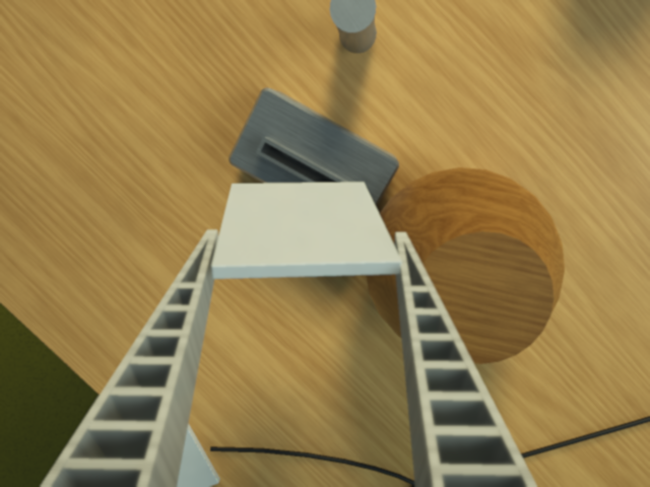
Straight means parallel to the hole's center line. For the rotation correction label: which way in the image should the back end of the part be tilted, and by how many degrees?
Left, 10°
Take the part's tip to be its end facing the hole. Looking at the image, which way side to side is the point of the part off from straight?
Left
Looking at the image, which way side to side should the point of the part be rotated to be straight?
Right
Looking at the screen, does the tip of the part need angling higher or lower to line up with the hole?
Lower
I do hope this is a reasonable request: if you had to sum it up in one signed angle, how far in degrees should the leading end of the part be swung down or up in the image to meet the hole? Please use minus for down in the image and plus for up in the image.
-11°
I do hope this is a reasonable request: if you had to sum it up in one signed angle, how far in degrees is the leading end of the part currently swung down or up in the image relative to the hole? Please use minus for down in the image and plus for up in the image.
+11°
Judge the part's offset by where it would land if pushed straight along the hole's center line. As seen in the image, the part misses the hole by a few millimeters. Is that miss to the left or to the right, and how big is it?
To the right, 1.2 mm
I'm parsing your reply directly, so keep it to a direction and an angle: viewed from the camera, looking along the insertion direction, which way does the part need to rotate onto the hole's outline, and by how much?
clockwise 28°
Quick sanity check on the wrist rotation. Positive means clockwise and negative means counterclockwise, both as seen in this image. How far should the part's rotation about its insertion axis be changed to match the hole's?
28°
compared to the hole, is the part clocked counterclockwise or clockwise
counterclockwise
